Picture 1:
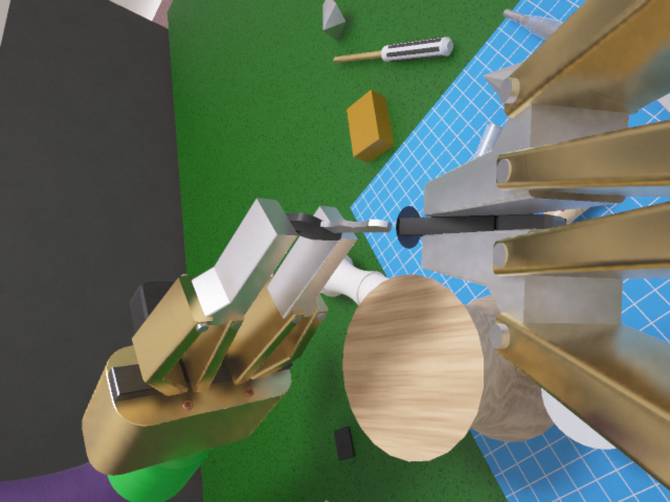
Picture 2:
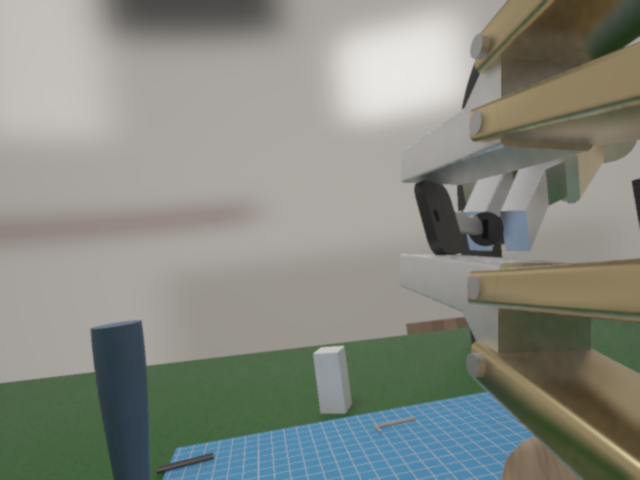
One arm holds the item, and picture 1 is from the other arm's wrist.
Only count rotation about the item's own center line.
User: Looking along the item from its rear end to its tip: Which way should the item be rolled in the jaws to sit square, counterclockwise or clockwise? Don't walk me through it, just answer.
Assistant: clockwise
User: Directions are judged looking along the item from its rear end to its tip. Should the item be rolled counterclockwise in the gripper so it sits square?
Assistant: no
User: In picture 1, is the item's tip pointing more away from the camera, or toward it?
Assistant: toward
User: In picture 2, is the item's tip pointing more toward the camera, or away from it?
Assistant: away
